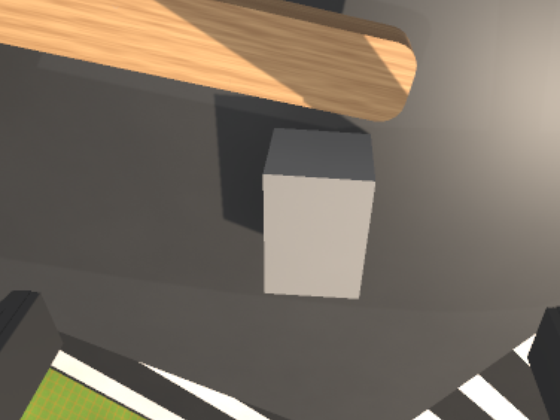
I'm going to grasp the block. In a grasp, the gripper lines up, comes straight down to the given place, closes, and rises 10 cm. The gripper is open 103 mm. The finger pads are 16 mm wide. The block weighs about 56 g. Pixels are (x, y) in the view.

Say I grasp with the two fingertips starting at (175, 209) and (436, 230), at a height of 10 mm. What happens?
It's held firmly, and lifts cleanly.
